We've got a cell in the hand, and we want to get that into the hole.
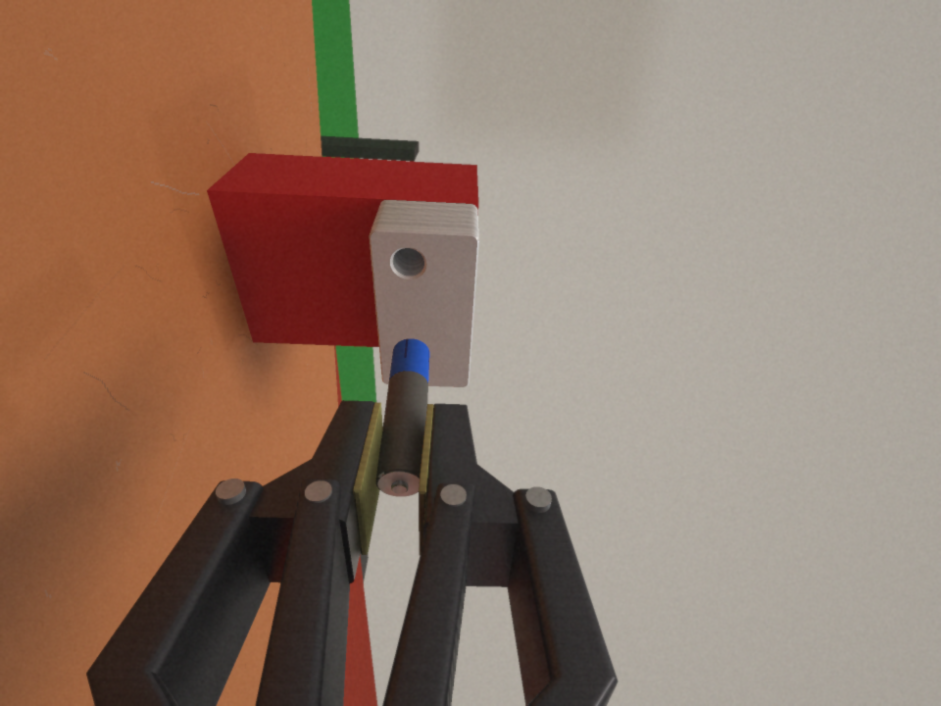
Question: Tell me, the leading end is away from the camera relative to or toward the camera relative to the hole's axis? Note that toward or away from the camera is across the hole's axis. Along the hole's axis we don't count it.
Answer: Away
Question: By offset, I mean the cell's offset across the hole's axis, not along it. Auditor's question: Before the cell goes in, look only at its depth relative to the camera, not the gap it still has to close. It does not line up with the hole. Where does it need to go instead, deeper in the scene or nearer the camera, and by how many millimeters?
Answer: Nearer the camera, 4.2 mm
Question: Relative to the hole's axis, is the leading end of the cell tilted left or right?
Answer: Left
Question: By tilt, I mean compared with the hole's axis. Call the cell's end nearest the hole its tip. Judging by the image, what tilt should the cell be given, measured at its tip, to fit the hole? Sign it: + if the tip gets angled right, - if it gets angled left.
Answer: 2°
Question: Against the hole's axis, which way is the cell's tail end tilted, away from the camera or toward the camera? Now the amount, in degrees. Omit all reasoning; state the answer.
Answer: Away, 1°
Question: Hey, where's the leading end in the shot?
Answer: (411, 351)
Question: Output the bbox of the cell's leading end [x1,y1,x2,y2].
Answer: [393, 338, 428, 364]
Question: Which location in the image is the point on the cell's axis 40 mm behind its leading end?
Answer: (401, 469)
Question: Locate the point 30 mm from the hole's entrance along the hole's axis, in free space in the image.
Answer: (398, 313)
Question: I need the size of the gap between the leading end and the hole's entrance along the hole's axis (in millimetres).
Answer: 41.6 mm
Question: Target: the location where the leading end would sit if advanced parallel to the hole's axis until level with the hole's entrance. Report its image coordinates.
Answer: (422, 277)
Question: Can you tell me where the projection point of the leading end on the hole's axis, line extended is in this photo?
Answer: (394, 337)
